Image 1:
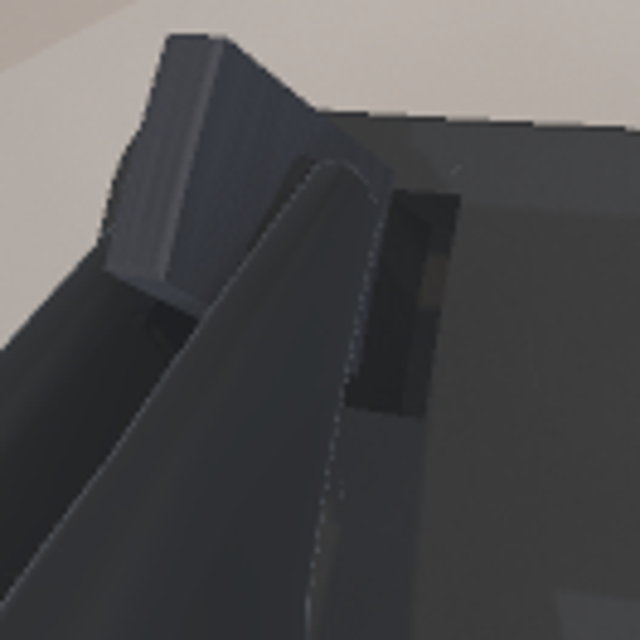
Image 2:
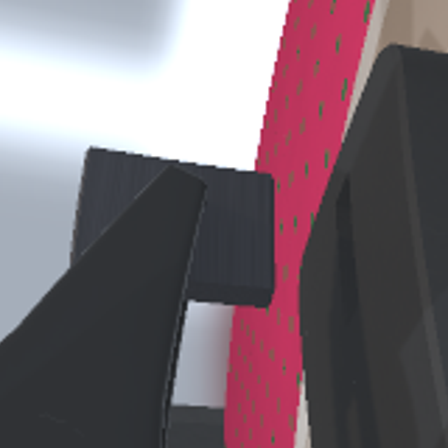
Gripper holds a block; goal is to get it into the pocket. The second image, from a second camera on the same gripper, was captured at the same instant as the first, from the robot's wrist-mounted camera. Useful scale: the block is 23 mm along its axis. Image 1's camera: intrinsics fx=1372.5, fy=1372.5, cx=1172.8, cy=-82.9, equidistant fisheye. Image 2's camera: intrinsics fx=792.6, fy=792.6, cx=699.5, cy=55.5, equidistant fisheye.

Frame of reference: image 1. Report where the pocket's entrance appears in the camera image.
(399, 300)
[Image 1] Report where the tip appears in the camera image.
(351, 270)
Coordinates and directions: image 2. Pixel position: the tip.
(271, 240)
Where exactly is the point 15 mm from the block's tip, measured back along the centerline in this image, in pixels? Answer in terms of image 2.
(146, 224)
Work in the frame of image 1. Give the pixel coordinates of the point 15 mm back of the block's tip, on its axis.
(234, 198)
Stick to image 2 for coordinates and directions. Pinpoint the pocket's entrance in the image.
(345, 250)
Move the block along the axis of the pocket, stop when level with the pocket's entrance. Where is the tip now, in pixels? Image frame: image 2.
(348, 247)
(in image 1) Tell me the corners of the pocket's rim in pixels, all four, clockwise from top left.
(380, 187), (462, 194), (424, 419), (339, 406)
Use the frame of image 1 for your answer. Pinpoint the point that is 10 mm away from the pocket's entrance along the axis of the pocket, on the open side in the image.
(333, 261)
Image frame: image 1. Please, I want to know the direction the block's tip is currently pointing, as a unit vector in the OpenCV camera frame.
[-0.01, 0.50, 0.86]
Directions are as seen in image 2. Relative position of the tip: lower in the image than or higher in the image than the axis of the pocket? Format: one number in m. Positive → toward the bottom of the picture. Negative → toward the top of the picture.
-0.0004
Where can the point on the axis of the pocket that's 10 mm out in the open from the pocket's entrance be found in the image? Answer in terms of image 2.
(264, 242)
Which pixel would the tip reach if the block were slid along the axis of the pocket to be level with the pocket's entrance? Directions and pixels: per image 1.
(412, 306)
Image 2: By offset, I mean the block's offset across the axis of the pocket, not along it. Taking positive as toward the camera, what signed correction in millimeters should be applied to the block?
-1.3 mm
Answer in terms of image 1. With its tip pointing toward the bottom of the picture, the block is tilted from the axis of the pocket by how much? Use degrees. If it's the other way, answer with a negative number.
0.0
